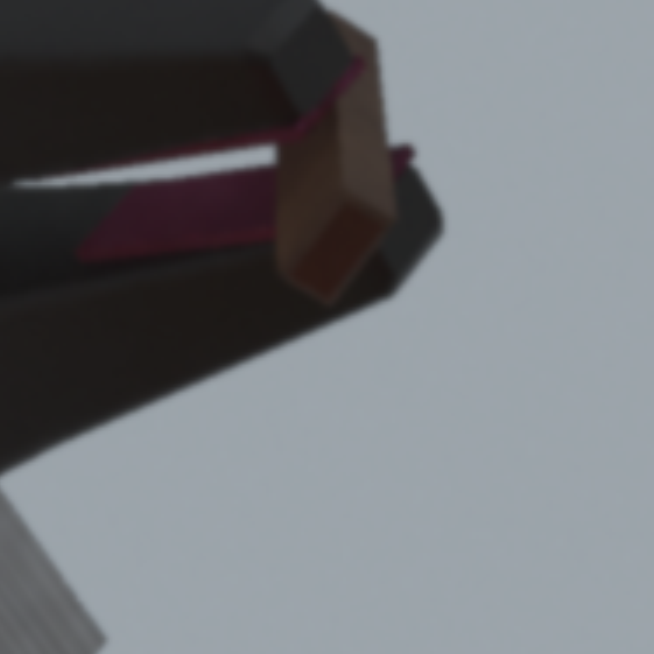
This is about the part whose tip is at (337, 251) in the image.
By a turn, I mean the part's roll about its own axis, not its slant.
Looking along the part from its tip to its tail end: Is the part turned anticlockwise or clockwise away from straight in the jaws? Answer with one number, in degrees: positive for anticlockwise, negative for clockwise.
27
